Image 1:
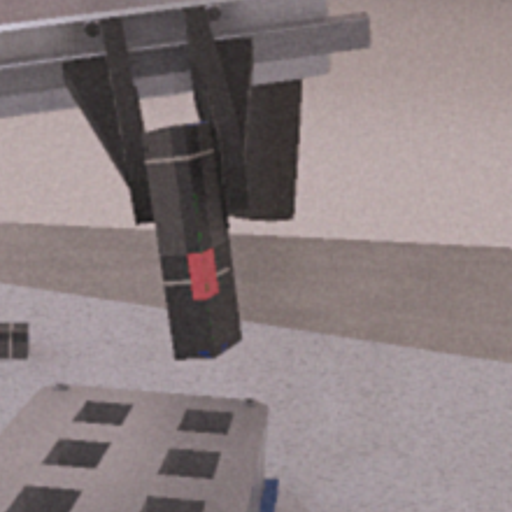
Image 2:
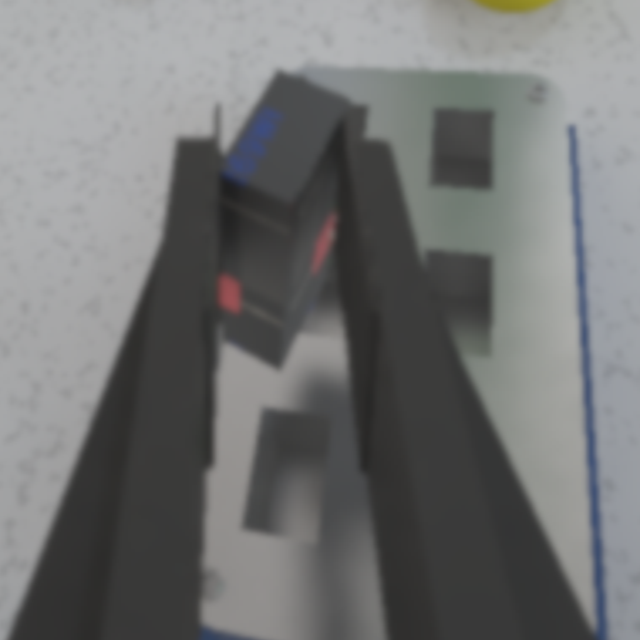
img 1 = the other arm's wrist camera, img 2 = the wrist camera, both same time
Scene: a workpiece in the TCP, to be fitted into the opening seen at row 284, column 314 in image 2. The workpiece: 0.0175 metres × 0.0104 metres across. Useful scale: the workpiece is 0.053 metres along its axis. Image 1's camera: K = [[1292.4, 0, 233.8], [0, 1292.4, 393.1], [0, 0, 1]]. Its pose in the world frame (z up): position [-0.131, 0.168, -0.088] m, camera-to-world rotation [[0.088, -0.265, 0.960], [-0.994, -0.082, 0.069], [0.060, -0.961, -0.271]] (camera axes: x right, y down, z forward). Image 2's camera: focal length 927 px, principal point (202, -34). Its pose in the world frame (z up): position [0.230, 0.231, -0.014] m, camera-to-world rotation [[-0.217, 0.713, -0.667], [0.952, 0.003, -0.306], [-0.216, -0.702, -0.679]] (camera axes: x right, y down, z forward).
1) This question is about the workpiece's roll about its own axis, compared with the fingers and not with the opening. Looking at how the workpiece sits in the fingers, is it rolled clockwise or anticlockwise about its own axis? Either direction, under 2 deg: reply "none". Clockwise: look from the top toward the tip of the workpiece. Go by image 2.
clockwise
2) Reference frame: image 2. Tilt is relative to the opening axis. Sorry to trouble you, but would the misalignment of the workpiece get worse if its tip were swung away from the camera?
Yes
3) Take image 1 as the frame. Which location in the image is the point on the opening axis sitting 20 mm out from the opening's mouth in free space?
(194, 379)
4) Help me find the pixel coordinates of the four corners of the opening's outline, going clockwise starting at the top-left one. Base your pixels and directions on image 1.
(168, 447), (221, 452), (213, 479), (156, 474)
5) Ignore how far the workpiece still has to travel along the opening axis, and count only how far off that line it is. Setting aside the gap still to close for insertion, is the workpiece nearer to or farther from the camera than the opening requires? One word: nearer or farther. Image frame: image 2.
nearer
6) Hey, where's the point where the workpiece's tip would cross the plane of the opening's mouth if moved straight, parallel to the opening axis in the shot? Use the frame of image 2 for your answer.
(295, 366)
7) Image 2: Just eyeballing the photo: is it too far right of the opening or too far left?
It's too far left.
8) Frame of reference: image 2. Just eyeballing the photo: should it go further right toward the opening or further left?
It should go further right.
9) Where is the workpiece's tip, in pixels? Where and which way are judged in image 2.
(274, 309)
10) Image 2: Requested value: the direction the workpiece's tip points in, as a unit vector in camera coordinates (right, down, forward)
[0.03, 0.69, 0.73]
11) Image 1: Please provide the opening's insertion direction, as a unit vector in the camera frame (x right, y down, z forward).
[-0.06, 0.96, 0.27]
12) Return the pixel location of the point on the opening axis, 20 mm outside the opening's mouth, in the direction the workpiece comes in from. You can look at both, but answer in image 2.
(299, 232)
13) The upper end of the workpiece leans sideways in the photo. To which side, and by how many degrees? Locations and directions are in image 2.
Right, 10°
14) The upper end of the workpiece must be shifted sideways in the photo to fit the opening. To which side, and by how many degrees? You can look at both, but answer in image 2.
Left, 10°
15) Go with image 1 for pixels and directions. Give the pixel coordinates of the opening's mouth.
(190, 463)
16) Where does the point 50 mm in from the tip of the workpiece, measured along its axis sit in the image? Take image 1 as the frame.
(180, 138)
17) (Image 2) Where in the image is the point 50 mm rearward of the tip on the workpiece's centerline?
(283, 143)
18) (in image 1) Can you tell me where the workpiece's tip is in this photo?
(209, 350)
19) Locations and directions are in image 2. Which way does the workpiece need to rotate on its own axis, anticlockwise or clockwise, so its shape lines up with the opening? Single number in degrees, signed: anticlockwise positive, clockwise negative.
17
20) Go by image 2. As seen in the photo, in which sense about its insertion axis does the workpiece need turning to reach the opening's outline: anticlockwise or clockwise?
anticlockwise
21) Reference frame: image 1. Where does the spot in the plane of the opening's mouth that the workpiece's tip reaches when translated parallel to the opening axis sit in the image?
(203, 442)
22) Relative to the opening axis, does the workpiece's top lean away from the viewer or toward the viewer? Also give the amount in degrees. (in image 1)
away, 1 deg
